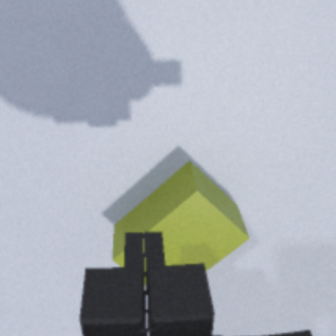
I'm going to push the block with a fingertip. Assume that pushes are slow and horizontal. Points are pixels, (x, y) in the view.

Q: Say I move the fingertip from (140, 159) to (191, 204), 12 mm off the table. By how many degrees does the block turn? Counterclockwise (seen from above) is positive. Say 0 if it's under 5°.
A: -39
